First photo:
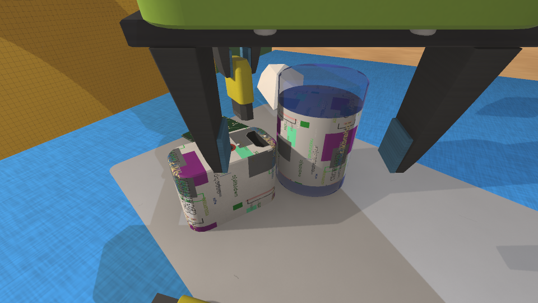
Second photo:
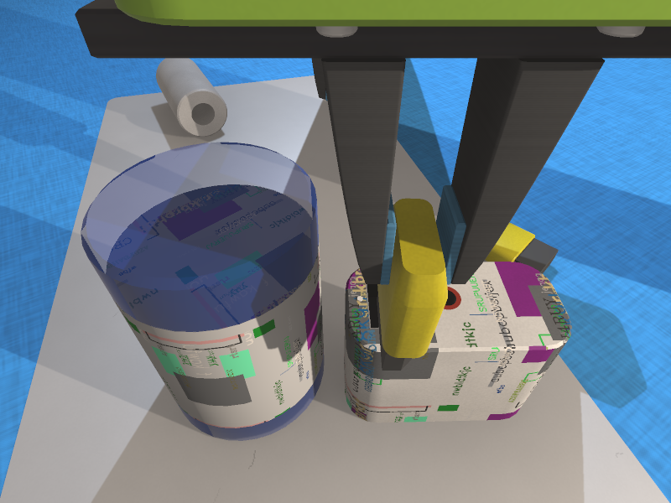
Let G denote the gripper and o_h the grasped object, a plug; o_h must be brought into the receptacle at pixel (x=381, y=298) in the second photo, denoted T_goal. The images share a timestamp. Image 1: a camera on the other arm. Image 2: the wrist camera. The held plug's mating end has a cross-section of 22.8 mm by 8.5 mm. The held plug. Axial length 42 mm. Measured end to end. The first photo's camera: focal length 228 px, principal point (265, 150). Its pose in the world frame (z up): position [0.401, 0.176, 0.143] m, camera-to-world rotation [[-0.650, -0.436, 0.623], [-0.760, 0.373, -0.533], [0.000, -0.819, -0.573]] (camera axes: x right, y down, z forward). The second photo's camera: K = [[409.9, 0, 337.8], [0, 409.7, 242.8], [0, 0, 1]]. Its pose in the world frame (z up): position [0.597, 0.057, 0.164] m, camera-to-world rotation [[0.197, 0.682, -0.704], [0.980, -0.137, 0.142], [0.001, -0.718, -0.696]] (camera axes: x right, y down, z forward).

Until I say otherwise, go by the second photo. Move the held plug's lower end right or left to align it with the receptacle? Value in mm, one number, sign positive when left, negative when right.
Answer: 5.3
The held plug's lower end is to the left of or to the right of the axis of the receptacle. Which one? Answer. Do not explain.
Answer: right
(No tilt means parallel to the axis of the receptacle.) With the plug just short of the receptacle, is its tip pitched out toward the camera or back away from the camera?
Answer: Back away from the camera
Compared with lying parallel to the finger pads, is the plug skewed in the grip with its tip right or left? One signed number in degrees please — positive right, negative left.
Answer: -1.3
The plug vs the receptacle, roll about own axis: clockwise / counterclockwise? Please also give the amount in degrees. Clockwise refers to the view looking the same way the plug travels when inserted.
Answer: 1.3° clockwise
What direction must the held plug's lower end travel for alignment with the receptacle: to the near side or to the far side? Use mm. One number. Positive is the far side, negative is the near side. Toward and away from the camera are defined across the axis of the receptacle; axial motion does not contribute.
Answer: 20.3
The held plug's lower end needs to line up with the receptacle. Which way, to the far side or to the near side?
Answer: far side
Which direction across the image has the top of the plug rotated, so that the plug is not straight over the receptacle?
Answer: Right
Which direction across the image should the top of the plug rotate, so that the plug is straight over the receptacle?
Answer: Left
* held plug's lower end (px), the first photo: (242, 115)
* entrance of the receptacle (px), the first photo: (256, 139)
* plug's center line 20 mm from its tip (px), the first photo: (239, 90)
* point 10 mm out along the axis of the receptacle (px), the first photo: (256, 127)
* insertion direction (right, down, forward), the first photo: [0.00, 0.82, 0.57]
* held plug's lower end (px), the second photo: (393, 333)
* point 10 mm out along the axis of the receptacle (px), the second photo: (383, 279)
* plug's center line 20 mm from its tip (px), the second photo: (403, 293)
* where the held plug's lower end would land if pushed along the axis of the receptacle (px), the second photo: (390, 352)
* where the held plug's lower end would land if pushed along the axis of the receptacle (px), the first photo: (243, 127)
